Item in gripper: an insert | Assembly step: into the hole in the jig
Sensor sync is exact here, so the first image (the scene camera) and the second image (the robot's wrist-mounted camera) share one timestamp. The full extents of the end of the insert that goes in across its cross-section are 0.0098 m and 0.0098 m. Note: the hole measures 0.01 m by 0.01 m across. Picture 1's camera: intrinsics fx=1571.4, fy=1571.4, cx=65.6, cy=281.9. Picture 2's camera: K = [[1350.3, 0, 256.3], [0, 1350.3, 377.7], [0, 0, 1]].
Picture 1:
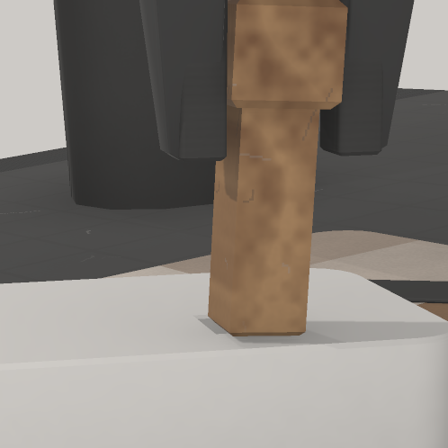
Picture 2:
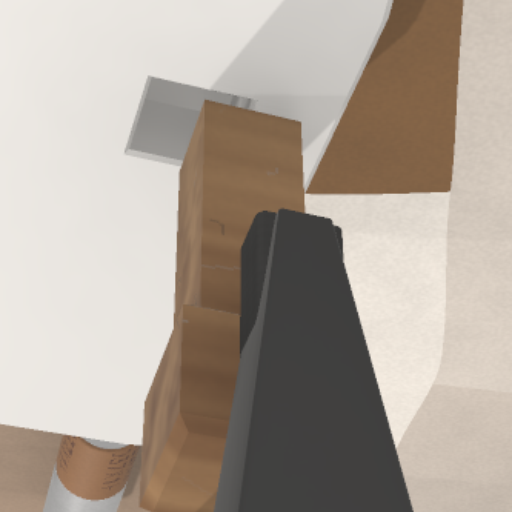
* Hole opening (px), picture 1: (244, 322)
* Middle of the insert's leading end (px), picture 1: (255, 328)
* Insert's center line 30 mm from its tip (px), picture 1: (269, 90)
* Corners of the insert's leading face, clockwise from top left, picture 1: (213, 321), (277, 320), (299, 335), (232, 336)
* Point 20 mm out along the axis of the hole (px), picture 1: (246, 169)
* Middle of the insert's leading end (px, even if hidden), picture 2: (239, 143)
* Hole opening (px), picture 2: (189, 127)
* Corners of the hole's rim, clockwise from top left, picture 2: (151, 79), (251, 102), (223, 172), (128, 152)
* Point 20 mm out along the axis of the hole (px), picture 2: (182, 282)
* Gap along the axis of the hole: 0 mm
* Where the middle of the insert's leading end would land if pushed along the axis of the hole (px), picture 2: (239, 140)
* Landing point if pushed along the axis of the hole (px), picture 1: (255, 331)
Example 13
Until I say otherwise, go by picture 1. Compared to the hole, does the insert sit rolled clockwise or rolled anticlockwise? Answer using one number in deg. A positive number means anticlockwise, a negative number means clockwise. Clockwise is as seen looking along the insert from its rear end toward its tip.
0
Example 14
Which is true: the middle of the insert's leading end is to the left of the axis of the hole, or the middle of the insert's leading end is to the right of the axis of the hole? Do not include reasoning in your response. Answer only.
Right
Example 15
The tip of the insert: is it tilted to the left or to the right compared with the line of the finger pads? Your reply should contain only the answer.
Left
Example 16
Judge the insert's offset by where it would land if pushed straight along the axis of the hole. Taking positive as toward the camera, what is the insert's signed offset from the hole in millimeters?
+5 mm
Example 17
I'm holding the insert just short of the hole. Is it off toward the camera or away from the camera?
It's off toward the camera.
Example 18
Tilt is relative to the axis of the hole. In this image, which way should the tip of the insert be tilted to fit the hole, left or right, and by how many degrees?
Right, 3 degrees
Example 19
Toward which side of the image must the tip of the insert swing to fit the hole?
Right
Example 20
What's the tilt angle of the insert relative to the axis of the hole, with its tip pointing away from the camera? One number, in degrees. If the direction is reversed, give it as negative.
-1
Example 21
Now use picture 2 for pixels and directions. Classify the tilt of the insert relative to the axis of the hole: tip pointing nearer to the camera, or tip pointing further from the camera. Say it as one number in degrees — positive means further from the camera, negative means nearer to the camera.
3
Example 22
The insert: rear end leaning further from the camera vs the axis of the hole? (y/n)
No
